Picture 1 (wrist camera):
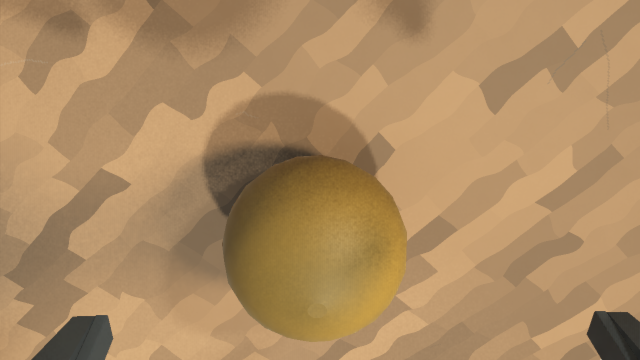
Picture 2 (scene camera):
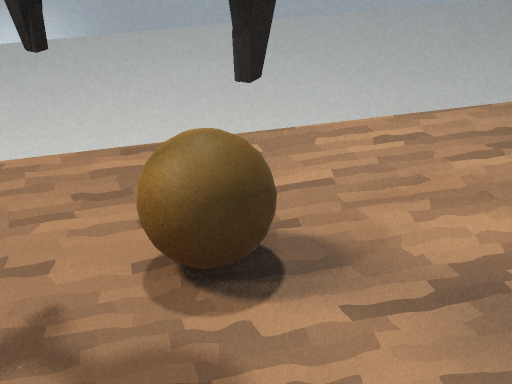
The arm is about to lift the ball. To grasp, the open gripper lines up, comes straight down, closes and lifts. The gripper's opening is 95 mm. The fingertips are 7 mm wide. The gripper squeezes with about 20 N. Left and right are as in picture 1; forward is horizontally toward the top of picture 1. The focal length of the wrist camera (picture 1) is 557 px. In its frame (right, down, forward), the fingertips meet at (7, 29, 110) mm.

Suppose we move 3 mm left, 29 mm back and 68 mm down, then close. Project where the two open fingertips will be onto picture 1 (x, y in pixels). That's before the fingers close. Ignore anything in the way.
(180, 243) and (467, 242)

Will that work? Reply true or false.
true
